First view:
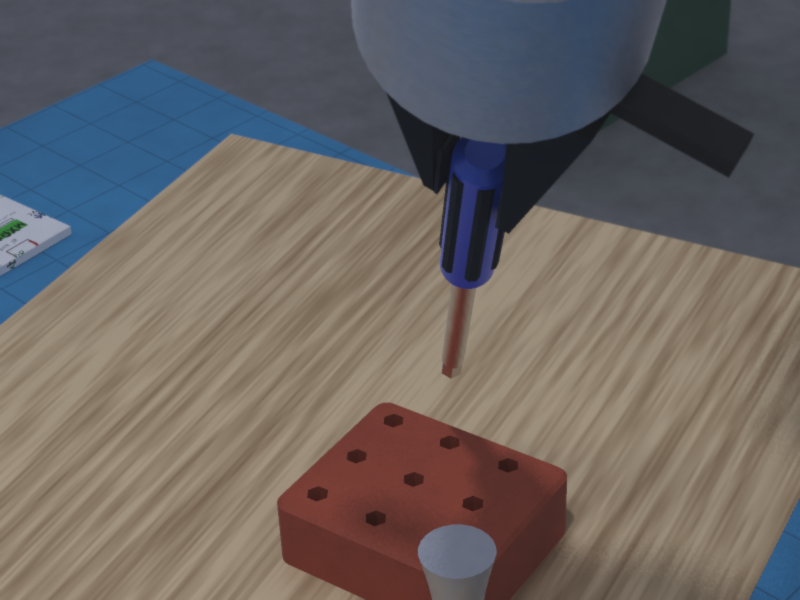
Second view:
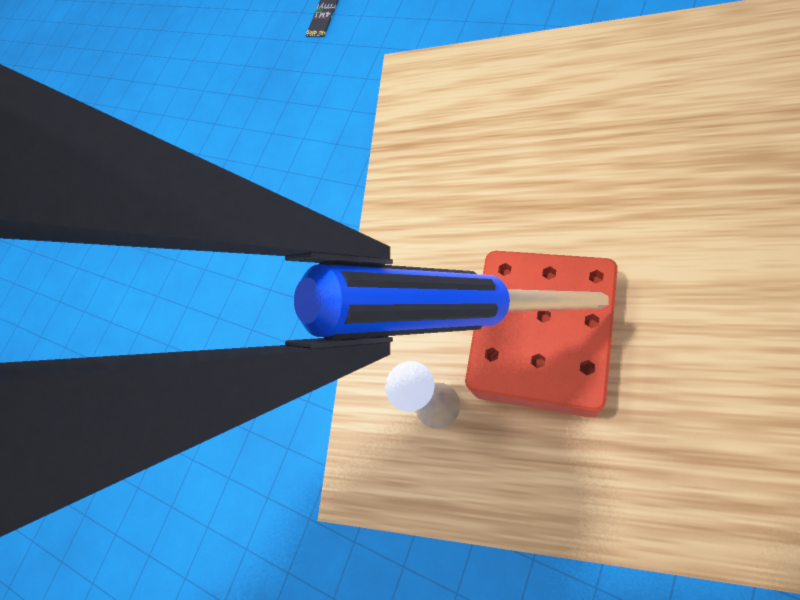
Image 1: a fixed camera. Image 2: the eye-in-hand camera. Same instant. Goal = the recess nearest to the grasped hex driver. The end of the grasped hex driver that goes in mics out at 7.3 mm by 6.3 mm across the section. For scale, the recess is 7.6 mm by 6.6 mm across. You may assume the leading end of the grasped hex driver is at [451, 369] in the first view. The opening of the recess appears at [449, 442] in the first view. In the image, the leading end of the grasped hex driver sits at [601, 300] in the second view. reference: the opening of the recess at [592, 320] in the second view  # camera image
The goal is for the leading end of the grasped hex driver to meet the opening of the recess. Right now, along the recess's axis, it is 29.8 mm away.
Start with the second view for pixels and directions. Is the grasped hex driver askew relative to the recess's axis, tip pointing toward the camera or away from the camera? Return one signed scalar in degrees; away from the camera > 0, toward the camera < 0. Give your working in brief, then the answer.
Tip at [601, 300]
50 mm back along its center line: [543, 300]
If it were straight, that would be at [612, 251]
The difference has a component of 51.9 px toward the camera
At about 2.7 px/mm, that's 51.9 / 2.7 = 19.2 mm
Its rear end leans asin(19.2 / 50) = 23° that way, so its tip points away from the camera
Answer: 23
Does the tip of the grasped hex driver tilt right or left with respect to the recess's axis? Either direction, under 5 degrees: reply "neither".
right
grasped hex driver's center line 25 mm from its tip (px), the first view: [455, 341]
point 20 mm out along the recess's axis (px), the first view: [448, 395]
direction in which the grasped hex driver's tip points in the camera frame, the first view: [-0.03, 0.39, 0.92]
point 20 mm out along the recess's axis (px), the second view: [594, 307]
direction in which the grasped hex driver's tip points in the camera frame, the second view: [0.70, 0.00, 0.71]
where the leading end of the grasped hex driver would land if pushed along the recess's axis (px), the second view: [596, 321]
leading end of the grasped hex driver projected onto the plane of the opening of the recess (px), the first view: [452, 439]
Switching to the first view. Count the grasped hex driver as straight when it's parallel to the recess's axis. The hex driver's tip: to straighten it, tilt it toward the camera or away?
Toward, by 32°.
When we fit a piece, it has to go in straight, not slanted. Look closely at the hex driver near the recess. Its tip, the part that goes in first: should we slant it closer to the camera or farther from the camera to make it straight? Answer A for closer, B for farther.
A
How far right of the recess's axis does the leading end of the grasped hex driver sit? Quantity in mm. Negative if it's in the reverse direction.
1.0
